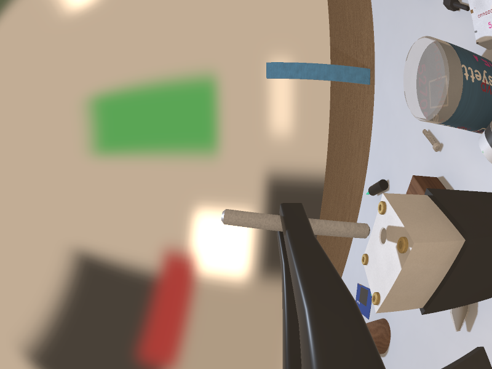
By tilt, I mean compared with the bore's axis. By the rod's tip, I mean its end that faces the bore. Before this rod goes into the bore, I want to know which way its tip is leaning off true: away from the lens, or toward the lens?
Away from the lens
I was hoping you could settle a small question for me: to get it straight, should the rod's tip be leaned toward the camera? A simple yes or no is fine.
Yes
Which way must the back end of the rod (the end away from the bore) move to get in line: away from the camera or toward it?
Away from the camera
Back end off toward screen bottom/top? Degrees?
Toward screen top, 2.6°
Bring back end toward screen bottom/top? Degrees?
Toward screen bottom, 2.6°
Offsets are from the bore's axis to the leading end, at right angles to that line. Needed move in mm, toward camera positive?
-2.2 mm
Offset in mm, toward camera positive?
2.2 mm
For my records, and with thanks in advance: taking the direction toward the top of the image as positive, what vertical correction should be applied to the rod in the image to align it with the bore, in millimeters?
-2.3 mm
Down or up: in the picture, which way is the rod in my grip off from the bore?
up
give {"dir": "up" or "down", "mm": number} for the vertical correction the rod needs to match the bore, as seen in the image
{"dir": "down", "mm": 2.3}
